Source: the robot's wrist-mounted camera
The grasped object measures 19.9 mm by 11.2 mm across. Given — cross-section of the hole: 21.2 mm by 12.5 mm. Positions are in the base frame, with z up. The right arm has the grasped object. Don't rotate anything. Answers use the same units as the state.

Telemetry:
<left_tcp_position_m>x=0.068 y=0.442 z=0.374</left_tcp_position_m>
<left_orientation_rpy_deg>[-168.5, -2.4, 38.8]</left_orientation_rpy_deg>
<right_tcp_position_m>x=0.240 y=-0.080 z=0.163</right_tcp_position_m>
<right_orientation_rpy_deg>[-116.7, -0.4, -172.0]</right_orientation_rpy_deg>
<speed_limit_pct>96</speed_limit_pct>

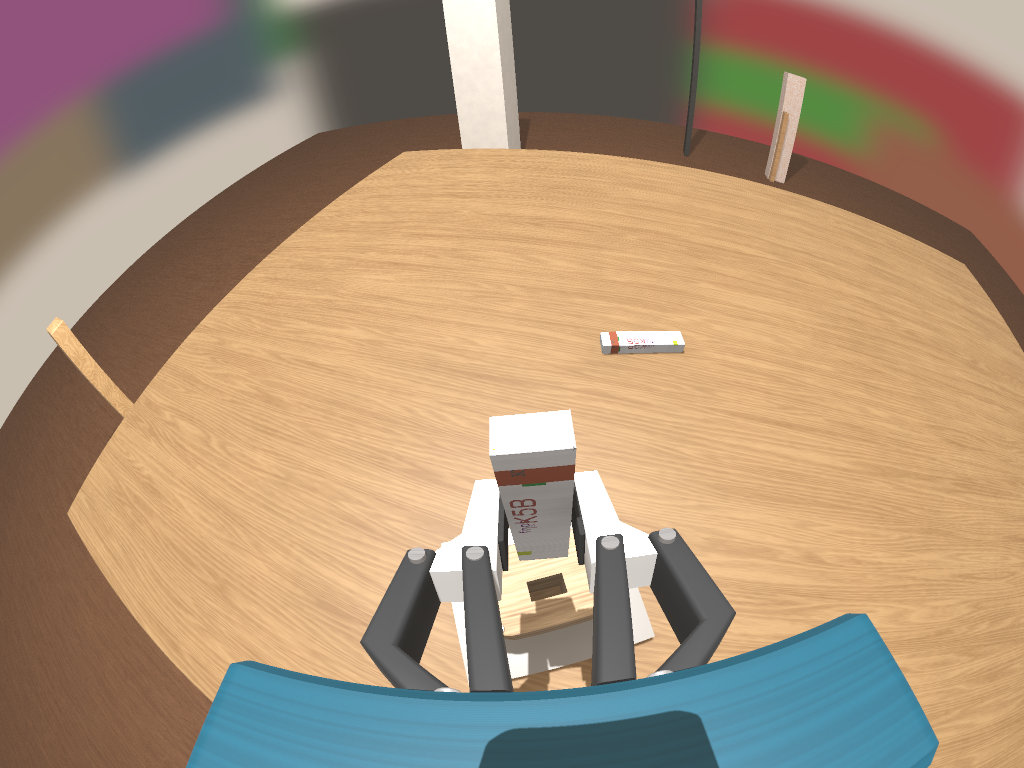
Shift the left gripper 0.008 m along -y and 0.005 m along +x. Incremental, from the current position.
x=0.005 y=-0.008 z=0.000
